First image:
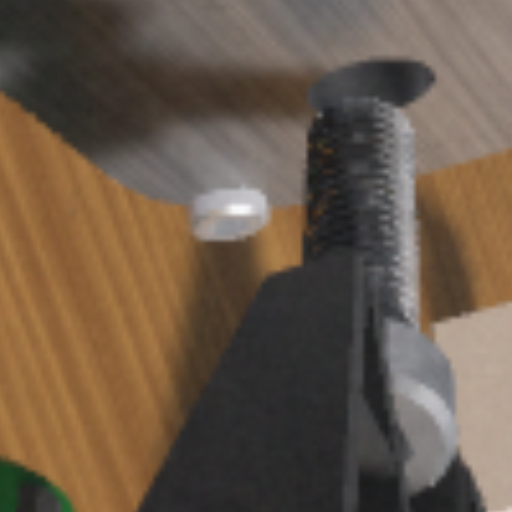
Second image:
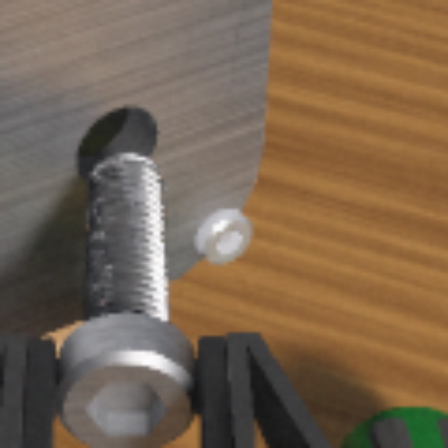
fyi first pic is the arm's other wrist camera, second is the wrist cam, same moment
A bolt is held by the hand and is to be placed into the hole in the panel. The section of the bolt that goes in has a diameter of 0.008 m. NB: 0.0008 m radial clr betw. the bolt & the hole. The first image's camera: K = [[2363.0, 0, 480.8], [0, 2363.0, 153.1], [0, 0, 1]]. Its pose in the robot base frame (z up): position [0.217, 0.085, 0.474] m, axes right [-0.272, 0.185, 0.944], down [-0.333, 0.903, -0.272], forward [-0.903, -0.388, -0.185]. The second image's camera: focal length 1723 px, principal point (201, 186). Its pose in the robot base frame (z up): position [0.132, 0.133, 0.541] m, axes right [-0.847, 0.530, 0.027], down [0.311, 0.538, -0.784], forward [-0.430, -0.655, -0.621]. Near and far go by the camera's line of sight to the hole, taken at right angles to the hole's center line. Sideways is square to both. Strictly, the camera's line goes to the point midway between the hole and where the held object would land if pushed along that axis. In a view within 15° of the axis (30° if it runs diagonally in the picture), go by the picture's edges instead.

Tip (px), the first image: (360, 138)
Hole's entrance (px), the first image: (370, 88)
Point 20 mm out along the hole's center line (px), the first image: (417, 340)
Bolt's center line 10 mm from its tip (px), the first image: (359, 226)
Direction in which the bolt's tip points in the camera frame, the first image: [-0.04, -0.61, 0.79]
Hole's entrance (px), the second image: (117, 147)
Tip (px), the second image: (126, 182)
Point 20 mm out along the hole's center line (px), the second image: (223, 258)
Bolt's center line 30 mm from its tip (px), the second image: (127, 395)
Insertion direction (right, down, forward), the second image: [-0.53, -0.54, 0.66]
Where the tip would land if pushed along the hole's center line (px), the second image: (105, 160)
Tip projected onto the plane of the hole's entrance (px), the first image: (350, 85)

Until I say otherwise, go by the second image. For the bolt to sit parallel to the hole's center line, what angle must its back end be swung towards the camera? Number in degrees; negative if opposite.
-18.0

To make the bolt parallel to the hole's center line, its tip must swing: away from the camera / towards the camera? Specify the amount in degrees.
Towards, 18.0°

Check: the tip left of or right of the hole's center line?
Left

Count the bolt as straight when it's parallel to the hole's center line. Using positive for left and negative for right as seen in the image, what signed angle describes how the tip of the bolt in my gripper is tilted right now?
-24.4°

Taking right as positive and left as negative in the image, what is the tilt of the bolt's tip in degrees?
24.4°

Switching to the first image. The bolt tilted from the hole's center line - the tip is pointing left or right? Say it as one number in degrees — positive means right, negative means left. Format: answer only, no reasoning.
6.4

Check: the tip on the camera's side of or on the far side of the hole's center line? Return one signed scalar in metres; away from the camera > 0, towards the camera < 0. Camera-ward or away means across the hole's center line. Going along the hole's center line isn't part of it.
-0.0011

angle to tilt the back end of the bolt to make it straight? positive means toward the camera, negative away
-29.4°
